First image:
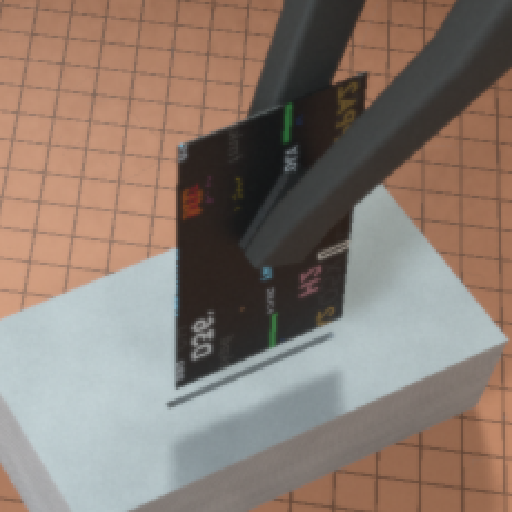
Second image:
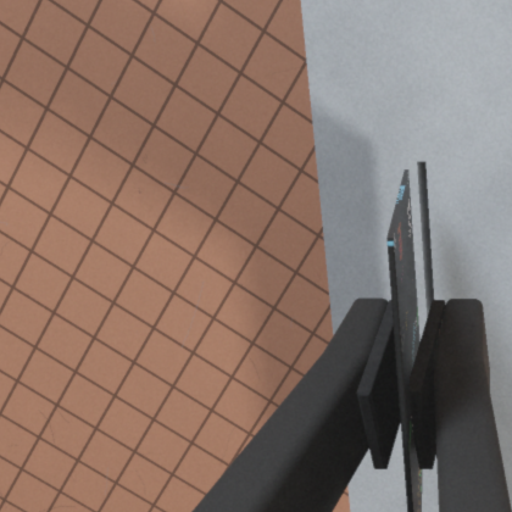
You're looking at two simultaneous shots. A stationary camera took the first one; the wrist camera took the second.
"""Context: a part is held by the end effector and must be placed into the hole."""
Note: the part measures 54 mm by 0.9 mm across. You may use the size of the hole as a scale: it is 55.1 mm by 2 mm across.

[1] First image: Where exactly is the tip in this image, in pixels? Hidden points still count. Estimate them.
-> (259, 352)

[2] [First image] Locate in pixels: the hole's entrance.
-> (251, 369)

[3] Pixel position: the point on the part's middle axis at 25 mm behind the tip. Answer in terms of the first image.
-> (263, 288)

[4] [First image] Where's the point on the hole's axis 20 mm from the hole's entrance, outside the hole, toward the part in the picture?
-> (262, 329)

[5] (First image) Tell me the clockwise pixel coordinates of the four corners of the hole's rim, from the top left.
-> (166, 403), (330, 331), (334, 337), (170, 408)

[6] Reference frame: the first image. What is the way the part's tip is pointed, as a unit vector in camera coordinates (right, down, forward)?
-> [0.08, 0.69, 0.72]

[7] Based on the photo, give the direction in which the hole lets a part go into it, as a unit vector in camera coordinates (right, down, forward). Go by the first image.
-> [0.00, 0.55, 0.83]

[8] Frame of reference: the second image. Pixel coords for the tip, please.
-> (414, 291)

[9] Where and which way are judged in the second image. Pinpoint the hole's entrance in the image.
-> (428, 281)

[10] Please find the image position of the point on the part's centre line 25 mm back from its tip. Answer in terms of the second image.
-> (412, 318)

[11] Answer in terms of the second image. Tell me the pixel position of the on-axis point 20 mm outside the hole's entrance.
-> (410, 301)

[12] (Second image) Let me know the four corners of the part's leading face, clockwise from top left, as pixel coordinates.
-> (404, 175), (409, 175), (423, 397), (420, 398)

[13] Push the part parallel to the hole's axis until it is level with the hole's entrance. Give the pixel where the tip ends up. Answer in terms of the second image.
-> (423, 281)

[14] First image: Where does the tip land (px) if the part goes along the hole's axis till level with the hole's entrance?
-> (253, 372)

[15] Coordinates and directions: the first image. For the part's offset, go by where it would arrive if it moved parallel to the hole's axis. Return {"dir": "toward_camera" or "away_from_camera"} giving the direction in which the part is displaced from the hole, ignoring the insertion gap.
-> {"dir": "toward_camera"}

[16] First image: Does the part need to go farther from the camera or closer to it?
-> Farther from the camera, by 1 mm.

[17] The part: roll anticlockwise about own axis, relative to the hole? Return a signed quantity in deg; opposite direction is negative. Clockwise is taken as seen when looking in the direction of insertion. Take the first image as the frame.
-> 0

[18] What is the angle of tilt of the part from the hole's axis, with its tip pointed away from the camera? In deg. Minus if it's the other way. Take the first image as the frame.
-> -8

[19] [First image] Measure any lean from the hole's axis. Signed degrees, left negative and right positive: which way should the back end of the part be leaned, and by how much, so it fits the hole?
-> +8°

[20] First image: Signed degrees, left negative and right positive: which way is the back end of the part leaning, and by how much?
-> -8°
